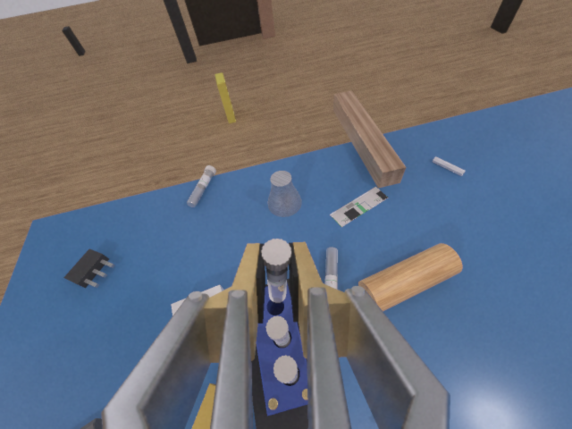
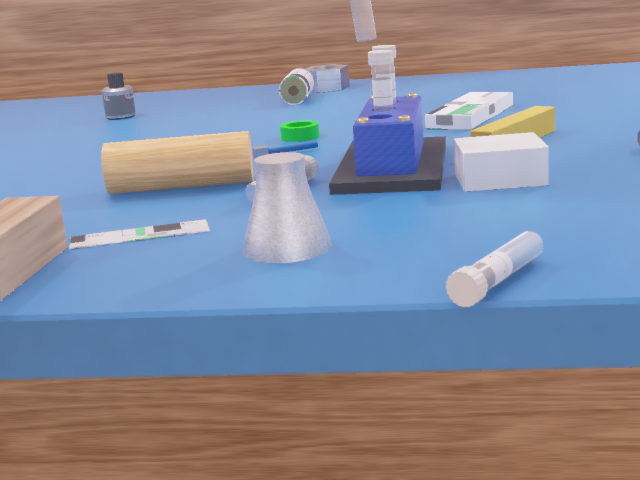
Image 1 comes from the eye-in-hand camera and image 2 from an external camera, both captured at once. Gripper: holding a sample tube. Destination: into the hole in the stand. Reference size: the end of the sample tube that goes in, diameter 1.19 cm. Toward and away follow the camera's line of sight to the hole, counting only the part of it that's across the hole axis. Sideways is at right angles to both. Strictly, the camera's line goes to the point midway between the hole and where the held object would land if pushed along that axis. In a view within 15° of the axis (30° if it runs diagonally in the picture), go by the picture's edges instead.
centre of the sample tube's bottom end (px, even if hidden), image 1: [277, 294]
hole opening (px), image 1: [275, 306]
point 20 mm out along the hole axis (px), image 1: [272, 298]
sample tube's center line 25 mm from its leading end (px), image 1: [277, 280]
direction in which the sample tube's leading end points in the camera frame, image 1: [-0.02, 0.58, 0.81]
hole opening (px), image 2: [380, 116]
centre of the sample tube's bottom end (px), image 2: [366, 40]
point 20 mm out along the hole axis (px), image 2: [377, 82]
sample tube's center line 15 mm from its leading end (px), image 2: [362, 14]
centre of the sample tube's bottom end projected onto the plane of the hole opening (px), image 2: [371, 115]
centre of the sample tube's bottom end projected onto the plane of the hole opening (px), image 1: [283, 312]

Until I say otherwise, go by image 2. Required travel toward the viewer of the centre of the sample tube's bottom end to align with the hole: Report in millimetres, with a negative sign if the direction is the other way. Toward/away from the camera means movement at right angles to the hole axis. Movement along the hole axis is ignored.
7.1

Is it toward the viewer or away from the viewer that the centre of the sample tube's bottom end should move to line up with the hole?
toward

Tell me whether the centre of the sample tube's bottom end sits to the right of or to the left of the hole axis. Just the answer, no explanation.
left

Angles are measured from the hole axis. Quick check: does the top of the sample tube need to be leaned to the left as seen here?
No.

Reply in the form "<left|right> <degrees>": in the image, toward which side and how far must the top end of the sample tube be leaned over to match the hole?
right 6

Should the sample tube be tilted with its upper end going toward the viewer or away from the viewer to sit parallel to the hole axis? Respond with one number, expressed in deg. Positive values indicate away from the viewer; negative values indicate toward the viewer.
-2

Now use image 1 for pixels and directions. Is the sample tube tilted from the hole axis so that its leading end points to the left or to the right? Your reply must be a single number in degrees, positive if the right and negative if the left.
-6

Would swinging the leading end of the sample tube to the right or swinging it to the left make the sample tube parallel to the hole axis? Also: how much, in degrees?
6 degrees right

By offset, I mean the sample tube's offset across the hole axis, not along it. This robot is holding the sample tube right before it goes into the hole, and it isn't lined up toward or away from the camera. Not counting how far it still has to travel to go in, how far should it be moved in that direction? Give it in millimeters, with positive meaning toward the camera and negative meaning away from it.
-7.3 mm

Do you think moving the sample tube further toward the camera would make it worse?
Yes
